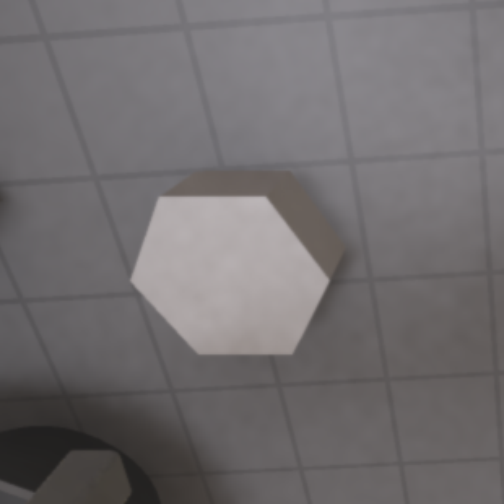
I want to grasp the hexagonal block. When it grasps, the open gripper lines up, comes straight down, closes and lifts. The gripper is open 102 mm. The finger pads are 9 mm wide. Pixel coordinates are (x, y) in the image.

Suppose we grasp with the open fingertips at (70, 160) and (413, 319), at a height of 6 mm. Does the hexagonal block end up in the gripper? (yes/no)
yes
